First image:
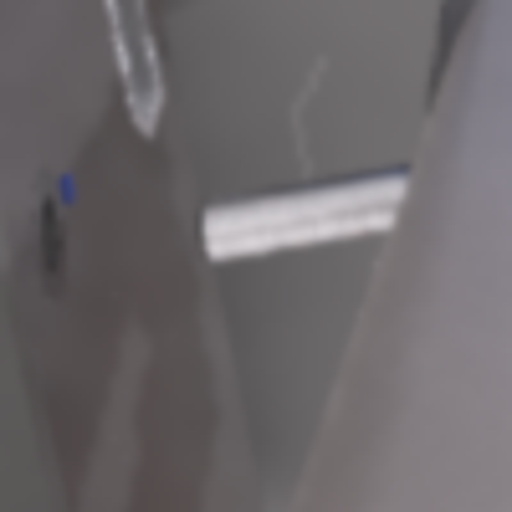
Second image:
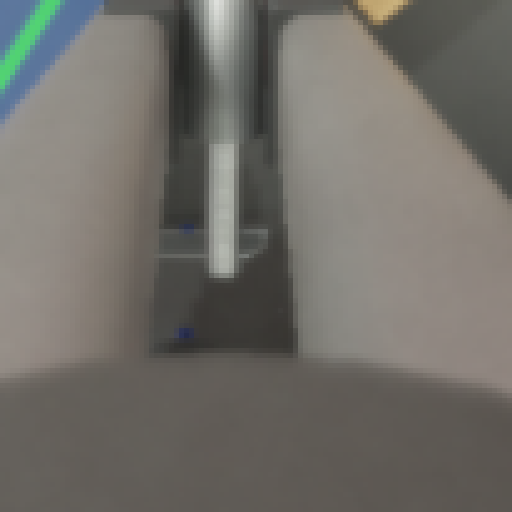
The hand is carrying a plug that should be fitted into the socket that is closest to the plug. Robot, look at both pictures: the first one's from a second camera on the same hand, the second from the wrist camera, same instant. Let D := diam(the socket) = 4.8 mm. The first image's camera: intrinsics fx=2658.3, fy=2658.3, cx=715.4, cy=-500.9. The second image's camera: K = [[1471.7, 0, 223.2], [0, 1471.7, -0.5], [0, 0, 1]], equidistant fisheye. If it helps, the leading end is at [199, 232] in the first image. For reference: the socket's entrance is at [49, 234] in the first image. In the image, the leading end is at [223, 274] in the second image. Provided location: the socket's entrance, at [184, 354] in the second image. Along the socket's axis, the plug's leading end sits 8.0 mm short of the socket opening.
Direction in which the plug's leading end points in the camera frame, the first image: [-0.98, 0.15, -0.10]
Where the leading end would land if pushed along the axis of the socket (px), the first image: [78, 249]
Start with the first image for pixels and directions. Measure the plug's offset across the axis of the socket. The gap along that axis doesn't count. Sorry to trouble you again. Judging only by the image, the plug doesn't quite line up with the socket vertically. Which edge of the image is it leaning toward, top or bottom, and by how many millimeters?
Bottom, 1 mm
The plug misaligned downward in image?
Yes
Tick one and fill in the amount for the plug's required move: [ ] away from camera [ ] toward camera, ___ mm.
Toward camera, 7 mm
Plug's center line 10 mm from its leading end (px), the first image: [351, 205]
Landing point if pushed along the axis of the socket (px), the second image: [223, 332]
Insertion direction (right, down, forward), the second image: [0.00, 0.97, 0.26]
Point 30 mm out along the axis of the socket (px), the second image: [181, 120]
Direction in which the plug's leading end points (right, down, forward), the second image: [0.00, 0.98, 0.19]
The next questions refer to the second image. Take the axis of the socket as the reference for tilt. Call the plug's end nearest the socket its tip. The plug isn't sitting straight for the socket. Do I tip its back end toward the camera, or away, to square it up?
Toward
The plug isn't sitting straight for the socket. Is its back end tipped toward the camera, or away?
Away
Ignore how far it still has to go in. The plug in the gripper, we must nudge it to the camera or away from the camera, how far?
To the camera, 6 mm.
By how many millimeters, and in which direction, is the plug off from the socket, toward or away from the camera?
6 mm away from the camera
